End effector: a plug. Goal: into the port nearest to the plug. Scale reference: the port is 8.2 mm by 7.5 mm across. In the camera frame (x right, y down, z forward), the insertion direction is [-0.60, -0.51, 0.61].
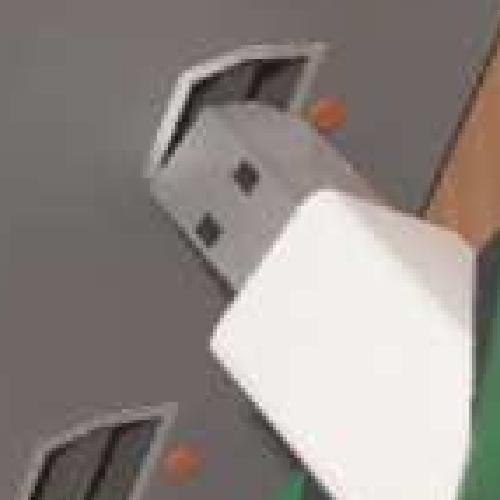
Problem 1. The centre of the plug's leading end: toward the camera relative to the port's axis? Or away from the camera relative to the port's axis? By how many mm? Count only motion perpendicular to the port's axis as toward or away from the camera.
1.7 mm away
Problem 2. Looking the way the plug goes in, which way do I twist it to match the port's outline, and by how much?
Counterclockwise, 21°
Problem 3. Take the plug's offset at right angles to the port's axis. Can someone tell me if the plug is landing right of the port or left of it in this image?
It's landing left of it.
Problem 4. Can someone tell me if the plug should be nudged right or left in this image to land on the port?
It should be nudged right.
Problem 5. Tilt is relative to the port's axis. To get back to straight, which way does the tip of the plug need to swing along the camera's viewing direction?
Toward the camera
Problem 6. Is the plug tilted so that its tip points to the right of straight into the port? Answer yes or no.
no
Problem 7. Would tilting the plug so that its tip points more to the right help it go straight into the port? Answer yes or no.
yes
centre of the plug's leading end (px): (220, 160)
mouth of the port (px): (231, 119)
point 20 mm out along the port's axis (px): (427, 353)
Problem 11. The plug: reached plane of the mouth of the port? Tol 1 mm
yes
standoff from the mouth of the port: 0.4 mm
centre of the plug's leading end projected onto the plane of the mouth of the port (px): (216, 156)
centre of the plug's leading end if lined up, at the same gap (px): (234, 124)
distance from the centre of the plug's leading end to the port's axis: 2.5 mm
